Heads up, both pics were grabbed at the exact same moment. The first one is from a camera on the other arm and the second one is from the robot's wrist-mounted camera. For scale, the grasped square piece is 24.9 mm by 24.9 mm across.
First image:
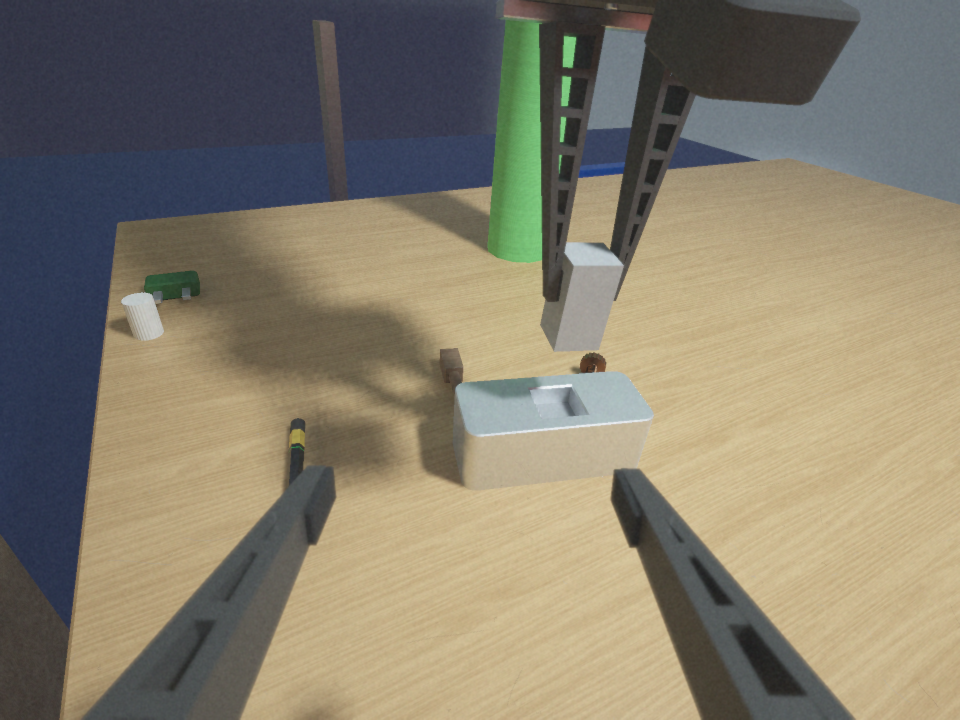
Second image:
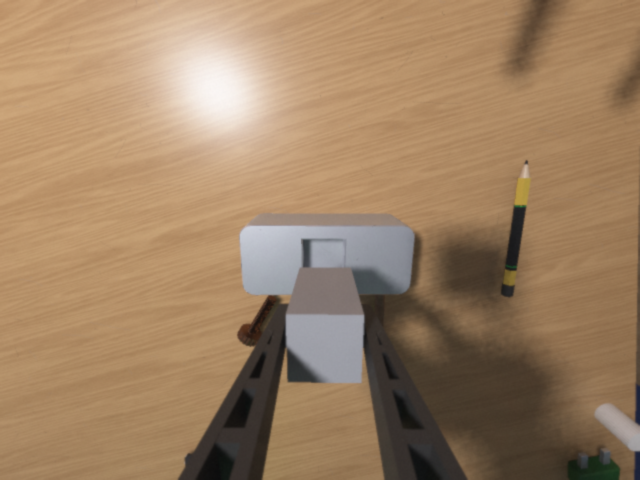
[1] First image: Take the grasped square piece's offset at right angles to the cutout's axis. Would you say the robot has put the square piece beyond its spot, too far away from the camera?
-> Yes
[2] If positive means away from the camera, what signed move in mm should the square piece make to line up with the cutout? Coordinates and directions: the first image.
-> -1.8 mm
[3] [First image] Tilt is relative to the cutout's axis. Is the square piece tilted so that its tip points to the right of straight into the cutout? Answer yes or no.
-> no
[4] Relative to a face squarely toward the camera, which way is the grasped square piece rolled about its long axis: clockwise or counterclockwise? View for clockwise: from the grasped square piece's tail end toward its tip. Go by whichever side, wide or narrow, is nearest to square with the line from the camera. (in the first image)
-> counterclockwise
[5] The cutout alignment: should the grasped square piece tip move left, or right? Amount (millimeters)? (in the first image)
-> 0.5 mm right
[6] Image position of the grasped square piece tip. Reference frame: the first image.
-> (568, 337)
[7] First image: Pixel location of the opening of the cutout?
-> (557, 400)
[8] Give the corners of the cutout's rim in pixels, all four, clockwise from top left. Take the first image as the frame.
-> (529, 388), (571, 385), (587, 413), (542, 417)
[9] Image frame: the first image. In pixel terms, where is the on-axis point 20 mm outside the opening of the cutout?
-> (563, 373)
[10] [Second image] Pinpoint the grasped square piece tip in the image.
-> (325, 291)
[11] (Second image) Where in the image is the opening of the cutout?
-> (323, 259)
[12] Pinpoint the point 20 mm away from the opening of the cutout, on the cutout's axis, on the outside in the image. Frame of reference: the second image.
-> (324, 271)
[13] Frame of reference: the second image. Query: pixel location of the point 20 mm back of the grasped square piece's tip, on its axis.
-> (324, 309)
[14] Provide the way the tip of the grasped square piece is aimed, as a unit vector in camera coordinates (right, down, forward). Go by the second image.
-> [0.00, -0.21, 0.98]
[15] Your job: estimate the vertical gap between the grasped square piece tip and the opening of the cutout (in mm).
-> 42.4
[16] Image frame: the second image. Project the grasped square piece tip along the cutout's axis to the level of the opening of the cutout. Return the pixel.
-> (323, 262)
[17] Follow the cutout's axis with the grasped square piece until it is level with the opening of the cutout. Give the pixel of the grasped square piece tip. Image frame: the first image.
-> (557, 398)
